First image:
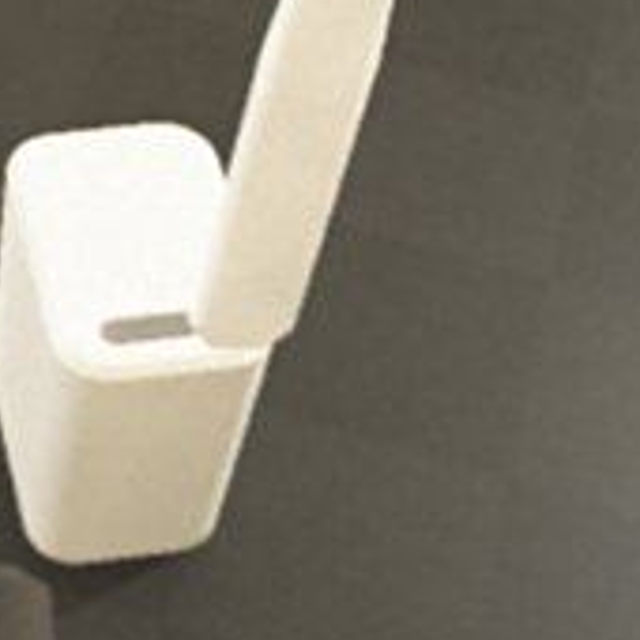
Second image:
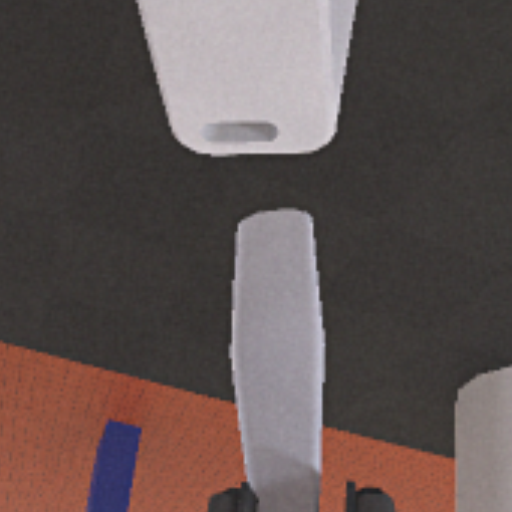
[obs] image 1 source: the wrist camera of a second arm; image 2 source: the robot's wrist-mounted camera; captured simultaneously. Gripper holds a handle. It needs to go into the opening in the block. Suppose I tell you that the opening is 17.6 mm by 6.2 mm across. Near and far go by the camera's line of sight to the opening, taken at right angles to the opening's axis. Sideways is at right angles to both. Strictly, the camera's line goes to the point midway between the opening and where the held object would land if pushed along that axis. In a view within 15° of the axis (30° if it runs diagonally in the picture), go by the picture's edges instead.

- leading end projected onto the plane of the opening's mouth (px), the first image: (220, 392)
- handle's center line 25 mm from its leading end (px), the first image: (277, 199)
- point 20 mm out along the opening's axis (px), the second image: (222, 198)
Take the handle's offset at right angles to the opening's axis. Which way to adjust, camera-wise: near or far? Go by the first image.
Far.
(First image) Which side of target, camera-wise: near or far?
Near.
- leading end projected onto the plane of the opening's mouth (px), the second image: (282, 177)
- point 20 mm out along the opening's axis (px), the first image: (167, 246)
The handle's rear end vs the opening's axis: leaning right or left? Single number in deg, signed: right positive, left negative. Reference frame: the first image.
1.2
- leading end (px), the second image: (274, 216)
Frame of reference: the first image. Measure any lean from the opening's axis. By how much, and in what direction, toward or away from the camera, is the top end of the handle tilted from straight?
21.1° away from the camera
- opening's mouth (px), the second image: (239, 132)
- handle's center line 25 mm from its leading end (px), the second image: (275, 278)
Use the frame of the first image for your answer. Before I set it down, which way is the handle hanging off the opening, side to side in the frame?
Right
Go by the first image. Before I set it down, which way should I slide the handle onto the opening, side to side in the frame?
Left
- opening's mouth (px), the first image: (149, 327)
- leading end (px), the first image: (234, 344)
